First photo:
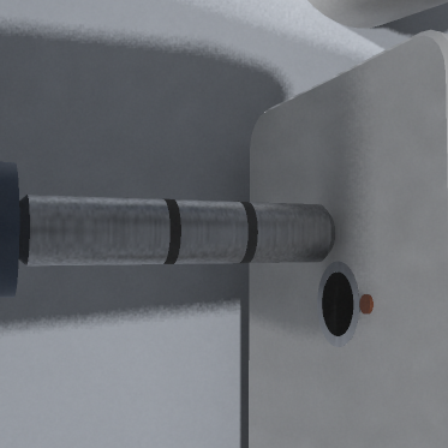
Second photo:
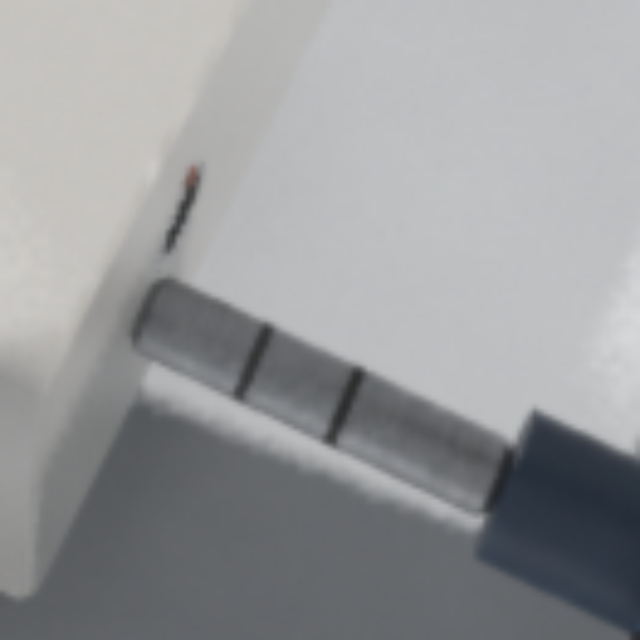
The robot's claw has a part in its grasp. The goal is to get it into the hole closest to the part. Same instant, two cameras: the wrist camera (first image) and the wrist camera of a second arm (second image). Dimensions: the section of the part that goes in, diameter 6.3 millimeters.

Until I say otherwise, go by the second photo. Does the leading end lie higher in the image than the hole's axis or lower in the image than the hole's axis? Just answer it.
lower
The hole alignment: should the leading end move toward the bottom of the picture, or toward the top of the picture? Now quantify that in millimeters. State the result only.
7.8 mm up
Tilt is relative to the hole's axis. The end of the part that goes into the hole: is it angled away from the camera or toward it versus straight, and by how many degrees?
Toward the camera, 3°
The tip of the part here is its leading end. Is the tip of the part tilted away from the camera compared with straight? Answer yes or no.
no
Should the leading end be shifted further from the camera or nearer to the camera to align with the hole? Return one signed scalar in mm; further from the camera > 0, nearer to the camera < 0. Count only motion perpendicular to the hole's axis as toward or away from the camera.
1.8
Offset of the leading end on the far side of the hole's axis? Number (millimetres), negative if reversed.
-1.8
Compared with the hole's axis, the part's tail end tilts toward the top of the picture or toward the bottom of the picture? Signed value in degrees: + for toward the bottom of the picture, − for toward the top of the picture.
0
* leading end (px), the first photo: [326, 233]
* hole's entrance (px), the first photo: [337, 303]
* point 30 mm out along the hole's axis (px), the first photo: [20, 311]
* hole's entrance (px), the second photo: [181, 215]
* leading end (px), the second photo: [141, 308]
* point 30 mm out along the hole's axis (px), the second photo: [540, 381]
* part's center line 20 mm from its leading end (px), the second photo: [380, 423]
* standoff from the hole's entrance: 0.3 mm
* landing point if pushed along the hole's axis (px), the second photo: [138, 307]
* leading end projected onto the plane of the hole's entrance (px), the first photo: [328, 233]
